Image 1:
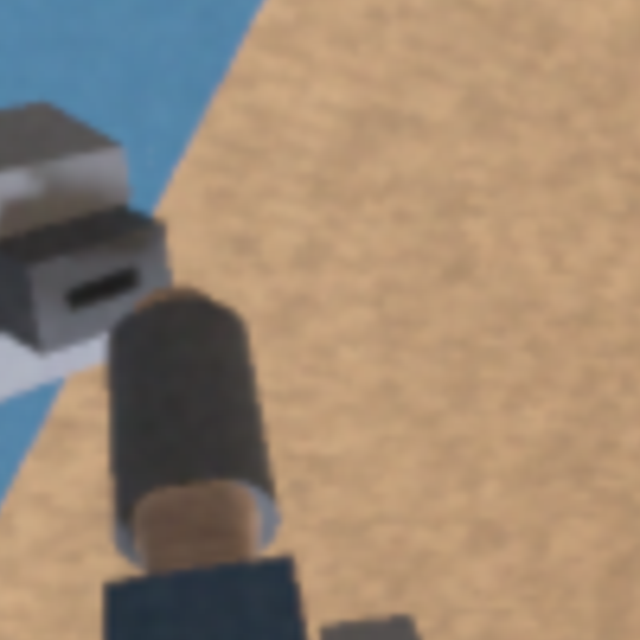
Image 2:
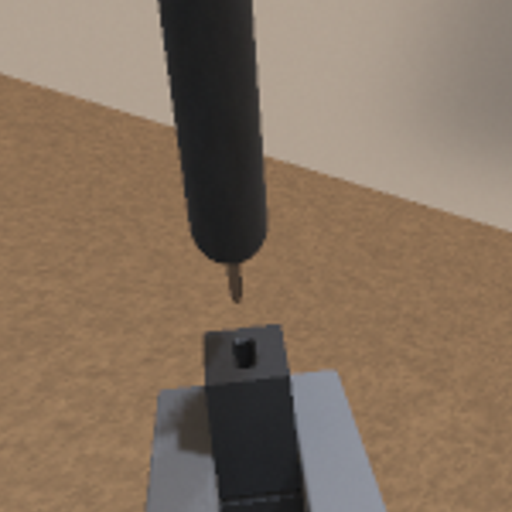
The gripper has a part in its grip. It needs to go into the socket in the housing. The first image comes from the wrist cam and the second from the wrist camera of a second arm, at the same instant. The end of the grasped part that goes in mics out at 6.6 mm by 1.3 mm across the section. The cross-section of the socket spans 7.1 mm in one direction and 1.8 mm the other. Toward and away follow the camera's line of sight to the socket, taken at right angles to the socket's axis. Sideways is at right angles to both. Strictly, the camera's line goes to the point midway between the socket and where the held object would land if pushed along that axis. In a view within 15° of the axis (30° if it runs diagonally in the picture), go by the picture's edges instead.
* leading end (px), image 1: (171, 288)
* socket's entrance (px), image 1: (104, 289)
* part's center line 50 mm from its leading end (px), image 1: (200, 566)
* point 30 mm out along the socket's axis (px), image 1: (299, 388)
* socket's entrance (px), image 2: (244, 353)
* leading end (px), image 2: (236, 294)
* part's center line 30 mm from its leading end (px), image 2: (212, 72)
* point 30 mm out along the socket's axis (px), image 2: (211, 60)
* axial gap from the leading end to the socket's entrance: 5.0 mm
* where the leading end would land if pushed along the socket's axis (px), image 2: (241, 338)
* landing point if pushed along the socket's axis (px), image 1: (141, 274)
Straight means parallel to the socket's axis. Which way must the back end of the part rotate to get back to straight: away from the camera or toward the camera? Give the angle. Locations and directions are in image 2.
Away from the camera, 30°
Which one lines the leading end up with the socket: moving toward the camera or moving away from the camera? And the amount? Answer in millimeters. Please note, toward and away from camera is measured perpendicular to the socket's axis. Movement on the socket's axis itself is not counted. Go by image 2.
toward, 3.9 mm
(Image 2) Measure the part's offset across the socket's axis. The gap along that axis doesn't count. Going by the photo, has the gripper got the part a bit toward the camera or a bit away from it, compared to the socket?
A bit away from the camera, 3.9 mm.
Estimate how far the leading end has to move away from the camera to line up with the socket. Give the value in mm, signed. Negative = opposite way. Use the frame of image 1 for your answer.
-2.9
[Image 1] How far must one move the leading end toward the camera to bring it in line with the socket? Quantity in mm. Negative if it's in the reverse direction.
2.9
